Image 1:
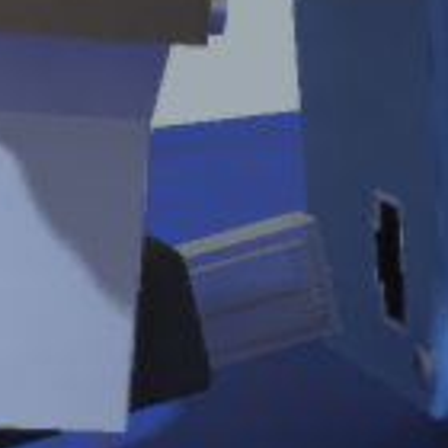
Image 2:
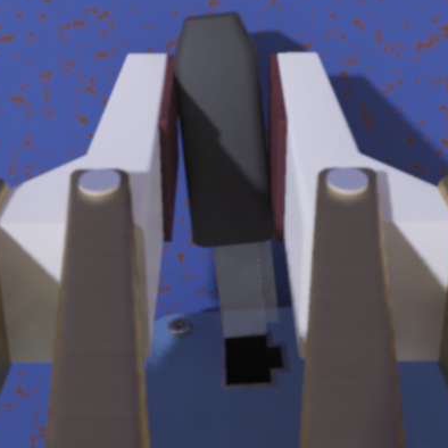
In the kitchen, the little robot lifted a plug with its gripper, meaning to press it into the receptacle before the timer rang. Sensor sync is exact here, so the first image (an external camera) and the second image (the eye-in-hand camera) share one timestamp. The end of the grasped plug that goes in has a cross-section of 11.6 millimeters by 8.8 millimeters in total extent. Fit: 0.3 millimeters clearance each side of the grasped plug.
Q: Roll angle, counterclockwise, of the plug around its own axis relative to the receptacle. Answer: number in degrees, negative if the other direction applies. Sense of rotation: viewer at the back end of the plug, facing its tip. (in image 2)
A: -1

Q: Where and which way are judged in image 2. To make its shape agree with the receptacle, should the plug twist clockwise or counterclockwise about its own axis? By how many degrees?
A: counterclockwise, 1 degree

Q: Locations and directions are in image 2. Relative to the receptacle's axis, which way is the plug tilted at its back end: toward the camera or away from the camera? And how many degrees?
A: away, 9 degrees

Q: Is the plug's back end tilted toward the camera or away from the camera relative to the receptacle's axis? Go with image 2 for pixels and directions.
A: away

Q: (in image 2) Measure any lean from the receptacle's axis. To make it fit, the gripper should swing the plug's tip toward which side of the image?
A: Left

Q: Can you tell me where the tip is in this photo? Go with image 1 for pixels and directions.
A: (322, 269)

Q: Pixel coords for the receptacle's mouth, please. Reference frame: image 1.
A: (392, 262)

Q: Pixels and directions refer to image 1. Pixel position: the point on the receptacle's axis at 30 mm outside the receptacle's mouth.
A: (103, 295)

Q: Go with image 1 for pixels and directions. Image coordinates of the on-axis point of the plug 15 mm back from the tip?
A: (183, 310)

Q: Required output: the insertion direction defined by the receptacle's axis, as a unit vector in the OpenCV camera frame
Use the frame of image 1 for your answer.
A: [0.97, -0.12, 0.21]

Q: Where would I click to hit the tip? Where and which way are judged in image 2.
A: (244, 319)

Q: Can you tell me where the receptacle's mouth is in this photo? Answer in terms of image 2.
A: (247, 359)

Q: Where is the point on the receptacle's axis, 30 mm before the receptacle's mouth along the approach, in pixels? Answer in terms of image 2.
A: (237, 190)

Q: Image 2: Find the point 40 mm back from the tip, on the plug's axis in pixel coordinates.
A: (217, 76)

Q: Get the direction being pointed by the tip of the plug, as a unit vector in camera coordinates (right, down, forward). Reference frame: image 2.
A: [0.11, 0.99, 0.07]

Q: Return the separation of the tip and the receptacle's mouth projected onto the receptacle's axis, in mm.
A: 7.4 mm

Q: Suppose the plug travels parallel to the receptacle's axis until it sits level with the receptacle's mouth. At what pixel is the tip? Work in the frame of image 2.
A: (246, 359)

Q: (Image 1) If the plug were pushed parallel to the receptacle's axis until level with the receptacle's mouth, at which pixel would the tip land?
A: (392, 261)
